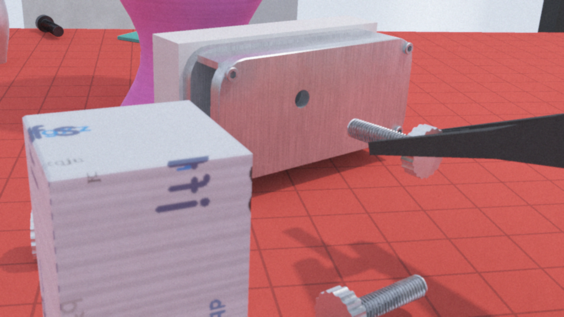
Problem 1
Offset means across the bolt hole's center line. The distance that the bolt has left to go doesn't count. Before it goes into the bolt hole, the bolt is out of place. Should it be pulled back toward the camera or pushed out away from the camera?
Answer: Pushed out
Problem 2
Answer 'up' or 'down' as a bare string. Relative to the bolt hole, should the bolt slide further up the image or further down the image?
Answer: up
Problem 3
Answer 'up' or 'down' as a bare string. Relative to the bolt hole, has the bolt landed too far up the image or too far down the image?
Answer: down
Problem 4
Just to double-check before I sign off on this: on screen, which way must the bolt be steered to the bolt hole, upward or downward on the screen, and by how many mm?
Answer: Upward, 3.3 mm
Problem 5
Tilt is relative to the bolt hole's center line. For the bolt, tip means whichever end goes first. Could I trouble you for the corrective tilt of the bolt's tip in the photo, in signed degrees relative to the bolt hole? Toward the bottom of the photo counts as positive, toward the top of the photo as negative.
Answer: -3°
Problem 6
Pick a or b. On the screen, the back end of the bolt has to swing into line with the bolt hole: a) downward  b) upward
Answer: a
